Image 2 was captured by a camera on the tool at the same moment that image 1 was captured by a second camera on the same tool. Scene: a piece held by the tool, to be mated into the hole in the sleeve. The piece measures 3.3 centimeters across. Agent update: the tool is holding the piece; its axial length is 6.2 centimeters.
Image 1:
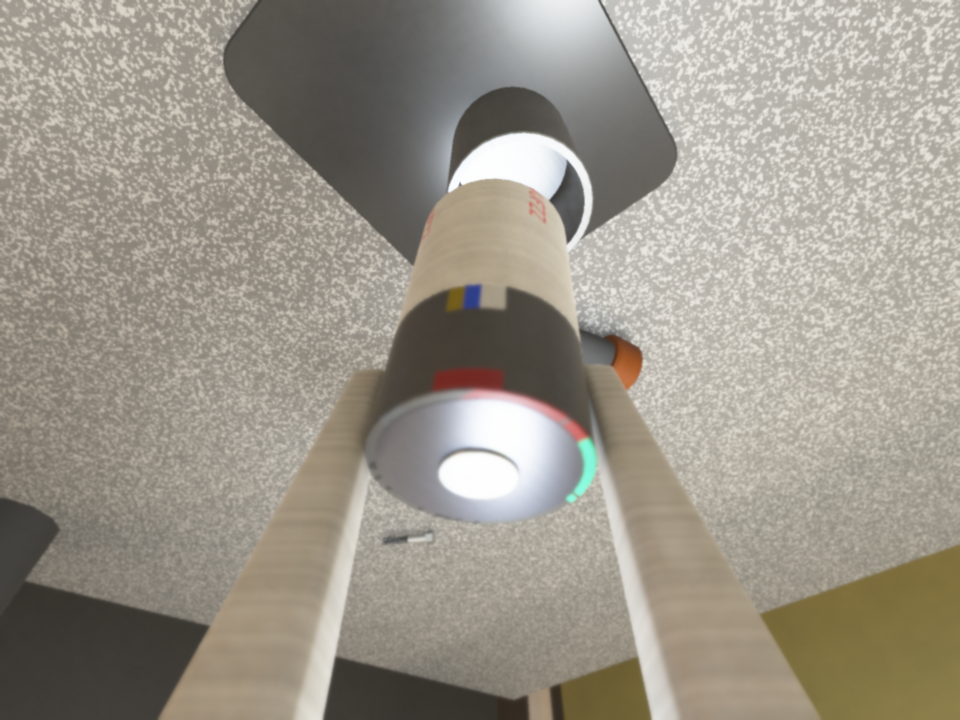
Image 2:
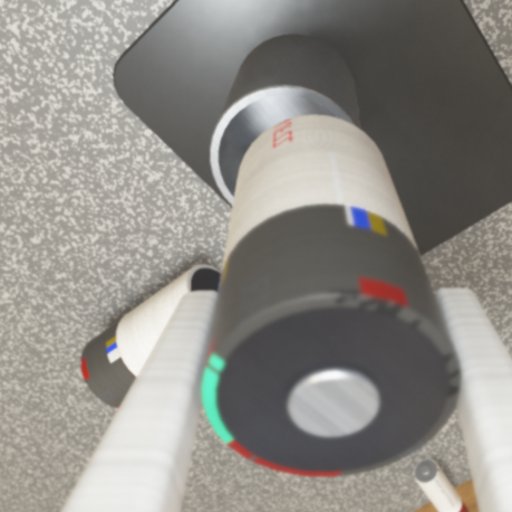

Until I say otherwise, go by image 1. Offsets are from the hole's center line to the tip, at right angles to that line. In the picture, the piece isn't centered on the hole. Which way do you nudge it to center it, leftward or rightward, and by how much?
Rightward, 6.9 mm

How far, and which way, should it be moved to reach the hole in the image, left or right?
6.9 mm right

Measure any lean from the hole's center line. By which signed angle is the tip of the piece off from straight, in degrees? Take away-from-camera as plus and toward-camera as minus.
-2°

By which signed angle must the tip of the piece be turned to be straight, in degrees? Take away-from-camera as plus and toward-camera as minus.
+2°

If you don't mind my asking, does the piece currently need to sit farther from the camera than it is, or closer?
closer

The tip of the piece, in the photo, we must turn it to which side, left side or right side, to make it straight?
left

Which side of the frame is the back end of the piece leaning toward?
Left
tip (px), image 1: x=494, y=246
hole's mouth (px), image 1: x=518, y=210
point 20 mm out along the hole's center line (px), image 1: x=524, y=248
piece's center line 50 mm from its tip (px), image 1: x=483, y=410
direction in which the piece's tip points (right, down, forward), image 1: [0.06, -0.69, 0.72]
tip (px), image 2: x=313, y=189
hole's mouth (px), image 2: x=287, y=164
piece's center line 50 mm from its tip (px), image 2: x=327, y=342
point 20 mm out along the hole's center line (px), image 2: x=281, y=205
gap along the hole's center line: 15.8 mm
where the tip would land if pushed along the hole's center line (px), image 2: x=314, y=157
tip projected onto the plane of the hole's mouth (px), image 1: x=492, y=216
